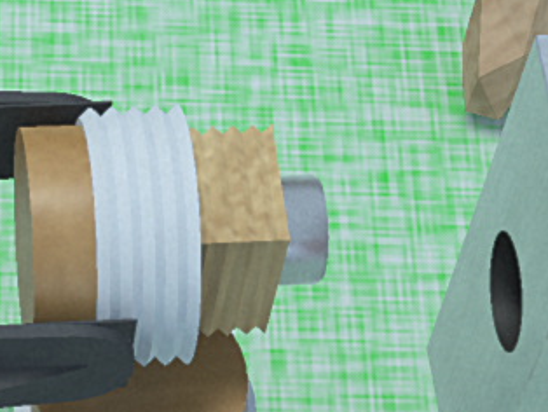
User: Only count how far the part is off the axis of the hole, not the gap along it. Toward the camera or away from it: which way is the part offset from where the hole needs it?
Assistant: Away

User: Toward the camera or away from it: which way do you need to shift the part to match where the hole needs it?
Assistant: Toward

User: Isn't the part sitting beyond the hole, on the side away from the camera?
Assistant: Yes

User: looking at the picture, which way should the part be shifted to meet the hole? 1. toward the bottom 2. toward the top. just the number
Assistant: 1
